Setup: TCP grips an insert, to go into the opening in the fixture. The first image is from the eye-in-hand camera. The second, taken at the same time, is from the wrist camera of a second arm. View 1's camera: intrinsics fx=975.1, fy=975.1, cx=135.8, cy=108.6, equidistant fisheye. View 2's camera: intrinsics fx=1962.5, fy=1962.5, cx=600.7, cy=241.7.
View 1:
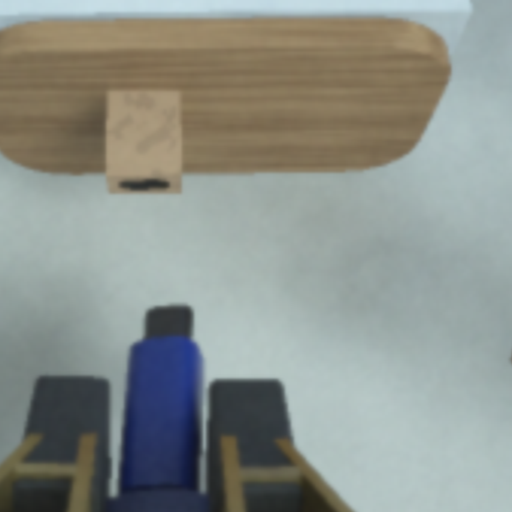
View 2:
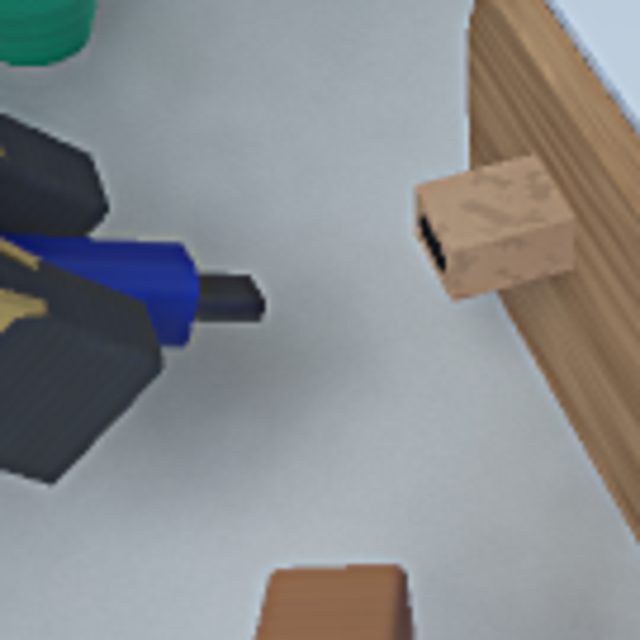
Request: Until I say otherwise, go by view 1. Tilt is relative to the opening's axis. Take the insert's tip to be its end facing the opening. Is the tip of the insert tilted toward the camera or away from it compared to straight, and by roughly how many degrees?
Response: Away from the camera, 20.8°
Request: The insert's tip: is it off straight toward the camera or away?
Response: Away, by 20.8°.
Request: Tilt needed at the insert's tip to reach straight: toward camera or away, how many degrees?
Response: Toward, 20.8°
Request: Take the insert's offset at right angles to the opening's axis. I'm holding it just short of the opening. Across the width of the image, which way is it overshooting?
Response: To the right.
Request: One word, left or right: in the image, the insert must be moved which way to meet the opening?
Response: left
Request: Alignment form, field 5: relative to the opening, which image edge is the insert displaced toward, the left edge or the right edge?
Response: Right edge
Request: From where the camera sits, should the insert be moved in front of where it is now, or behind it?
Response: behind
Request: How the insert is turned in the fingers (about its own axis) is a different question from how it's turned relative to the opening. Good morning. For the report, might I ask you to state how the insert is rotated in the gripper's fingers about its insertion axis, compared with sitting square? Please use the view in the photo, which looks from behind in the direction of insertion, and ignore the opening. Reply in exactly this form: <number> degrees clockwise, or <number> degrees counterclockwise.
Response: 15.0 degrees counterclockwise
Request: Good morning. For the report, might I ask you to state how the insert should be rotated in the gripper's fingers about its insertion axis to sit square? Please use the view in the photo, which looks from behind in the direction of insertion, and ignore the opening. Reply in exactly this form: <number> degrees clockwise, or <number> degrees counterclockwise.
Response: 15.0 degrees clockwise
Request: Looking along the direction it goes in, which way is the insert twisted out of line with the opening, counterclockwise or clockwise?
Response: It's twisted 13.9° counterclockwise out of line.
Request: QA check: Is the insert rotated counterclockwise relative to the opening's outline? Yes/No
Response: Yes
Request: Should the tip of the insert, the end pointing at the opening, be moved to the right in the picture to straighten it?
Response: No
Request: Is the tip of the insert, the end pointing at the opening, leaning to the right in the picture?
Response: Yes
